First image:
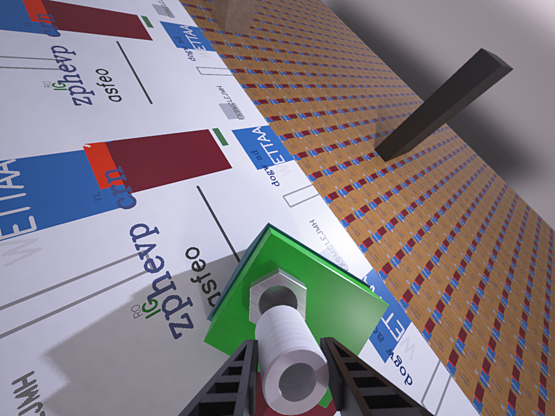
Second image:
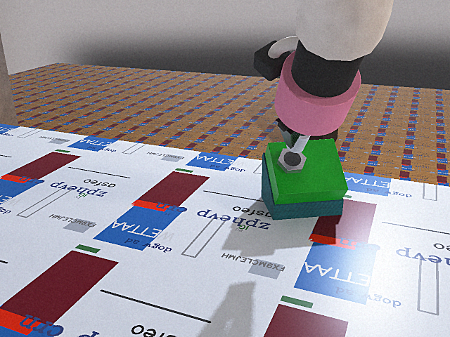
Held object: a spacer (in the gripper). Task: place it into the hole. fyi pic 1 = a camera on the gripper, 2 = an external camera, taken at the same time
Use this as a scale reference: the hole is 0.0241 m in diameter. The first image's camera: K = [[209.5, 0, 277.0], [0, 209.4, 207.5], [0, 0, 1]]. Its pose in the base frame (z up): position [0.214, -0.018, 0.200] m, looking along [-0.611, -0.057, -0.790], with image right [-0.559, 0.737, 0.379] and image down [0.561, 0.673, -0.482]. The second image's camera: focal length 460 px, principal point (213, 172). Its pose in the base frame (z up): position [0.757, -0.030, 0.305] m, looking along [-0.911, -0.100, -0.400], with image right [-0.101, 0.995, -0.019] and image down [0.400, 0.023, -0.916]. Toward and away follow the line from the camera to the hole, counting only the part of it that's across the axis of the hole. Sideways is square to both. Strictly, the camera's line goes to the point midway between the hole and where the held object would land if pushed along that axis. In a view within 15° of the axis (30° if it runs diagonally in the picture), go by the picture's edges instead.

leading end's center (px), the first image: (280, 330)
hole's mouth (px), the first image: (278, 304)
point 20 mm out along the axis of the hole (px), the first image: (281, 323)
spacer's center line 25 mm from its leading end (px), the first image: (294, 373)
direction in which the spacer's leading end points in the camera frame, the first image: [-0.19, -0.03, 0.98]
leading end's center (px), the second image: (294, 145)
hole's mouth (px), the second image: (292, 158)
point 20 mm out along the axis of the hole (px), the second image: (295, 150)
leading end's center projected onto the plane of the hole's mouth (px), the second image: (290, 157)
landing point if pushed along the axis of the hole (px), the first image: (275, 300)

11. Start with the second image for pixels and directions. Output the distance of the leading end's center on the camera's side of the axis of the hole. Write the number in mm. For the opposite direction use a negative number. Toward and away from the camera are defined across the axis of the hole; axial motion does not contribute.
-0.1

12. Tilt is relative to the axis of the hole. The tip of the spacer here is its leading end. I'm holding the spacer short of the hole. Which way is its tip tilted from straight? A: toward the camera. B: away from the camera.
A

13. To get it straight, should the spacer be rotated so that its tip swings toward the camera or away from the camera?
Away from the camera

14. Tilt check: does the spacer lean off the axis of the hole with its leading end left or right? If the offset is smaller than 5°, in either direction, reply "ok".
ok

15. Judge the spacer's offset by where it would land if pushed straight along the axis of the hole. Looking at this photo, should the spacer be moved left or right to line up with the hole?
It should be moved right.

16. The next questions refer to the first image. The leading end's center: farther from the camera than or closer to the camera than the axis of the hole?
closer

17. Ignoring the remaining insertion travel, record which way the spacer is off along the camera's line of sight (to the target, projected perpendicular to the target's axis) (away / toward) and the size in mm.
Toward, 2.9 mm
